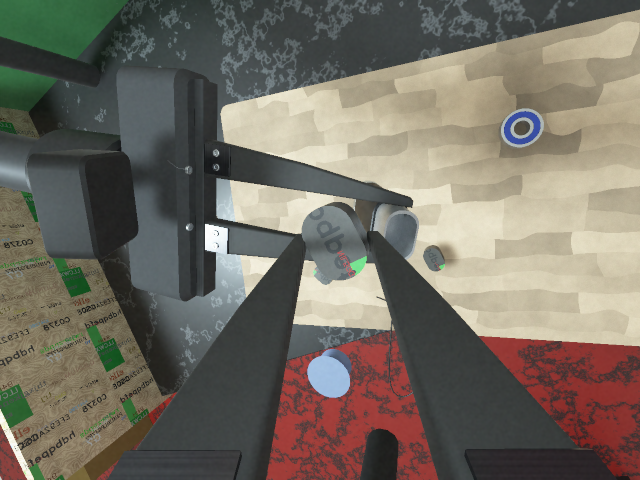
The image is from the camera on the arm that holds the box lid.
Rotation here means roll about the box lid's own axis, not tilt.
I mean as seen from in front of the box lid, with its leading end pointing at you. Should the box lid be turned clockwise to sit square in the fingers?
no
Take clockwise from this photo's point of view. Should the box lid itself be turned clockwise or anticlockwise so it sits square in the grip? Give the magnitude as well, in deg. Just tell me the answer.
clockwise, 26°
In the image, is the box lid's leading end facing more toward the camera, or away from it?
away
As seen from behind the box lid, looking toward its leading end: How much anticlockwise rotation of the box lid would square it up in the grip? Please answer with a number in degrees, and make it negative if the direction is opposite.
-26
